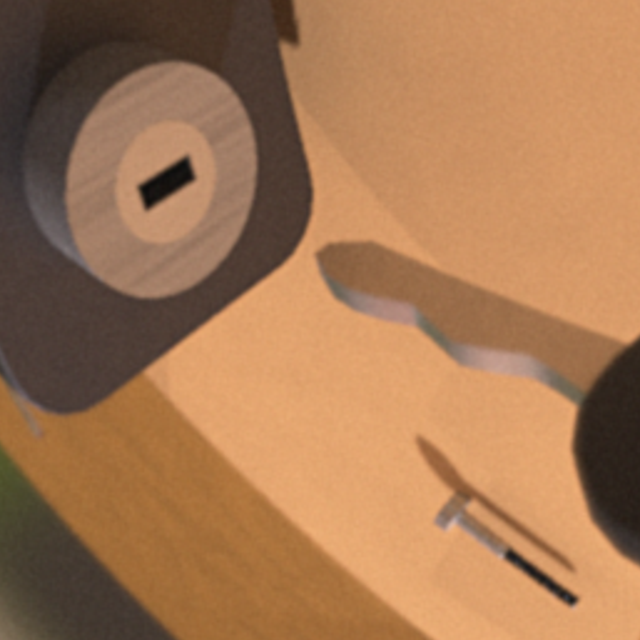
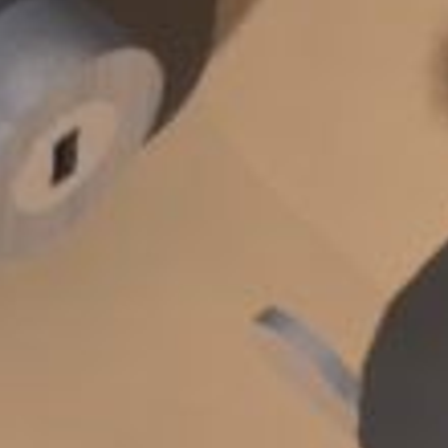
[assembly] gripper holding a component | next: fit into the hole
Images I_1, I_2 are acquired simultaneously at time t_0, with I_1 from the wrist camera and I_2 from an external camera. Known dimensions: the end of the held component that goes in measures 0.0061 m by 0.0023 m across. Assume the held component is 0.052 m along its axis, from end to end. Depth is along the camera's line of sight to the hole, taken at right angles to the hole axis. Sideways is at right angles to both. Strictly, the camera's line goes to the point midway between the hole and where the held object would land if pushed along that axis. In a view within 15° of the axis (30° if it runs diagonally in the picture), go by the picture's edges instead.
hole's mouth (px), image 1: [166, 182]
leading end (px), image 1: [324, 259]
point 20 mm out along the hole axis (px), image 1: [300, 251]
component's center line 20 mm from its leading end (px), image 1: [516, 346]
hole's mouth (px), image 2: [64, 157]
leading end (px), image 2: [260, 319]
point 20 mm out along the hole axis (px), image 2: [222, 299]
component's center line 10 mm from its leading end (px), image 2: [341, 391]
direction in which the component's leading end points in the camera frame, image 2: [-0.66, -0.65, 0.38]
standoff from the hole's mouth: 2.37 cm
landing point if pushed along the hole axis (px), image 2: [72, 149]
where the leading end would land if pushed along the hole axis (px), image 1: [162, 176]
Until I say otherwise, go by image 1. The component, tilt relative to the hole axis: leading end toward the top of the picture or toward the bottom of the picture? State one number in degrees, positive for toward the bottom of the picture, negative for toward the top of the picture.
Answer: -1
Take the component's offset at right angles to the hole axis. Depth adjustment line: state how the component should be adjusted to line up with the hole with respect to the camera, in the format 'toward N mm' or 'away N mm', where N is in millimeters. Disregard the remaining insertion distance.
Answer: away 0.8 mm
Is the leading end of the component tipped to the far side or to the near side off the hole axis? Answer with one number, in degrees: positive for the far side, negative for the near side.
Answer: 0
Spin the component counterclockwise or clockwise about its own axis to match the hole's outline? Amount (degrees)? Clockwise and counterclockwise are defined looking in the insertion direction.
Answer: 0°
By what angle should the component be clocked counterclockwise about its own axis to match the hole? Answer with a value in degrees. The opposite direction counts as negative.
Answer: 0
